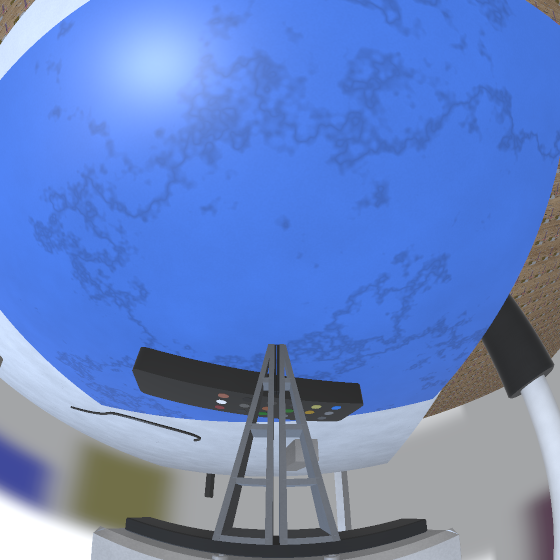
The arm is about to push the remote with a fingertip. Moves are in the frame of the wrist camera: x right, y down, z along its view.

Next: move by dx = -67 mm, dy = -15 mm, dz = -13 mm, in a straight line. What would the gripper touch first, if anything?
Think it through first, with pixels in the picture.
Path of the gripper's tip: (276, 346) to (144, 318)
Height above the table: 6 mm to 6 mm
Nothing is in the way.
Answer: Nothing
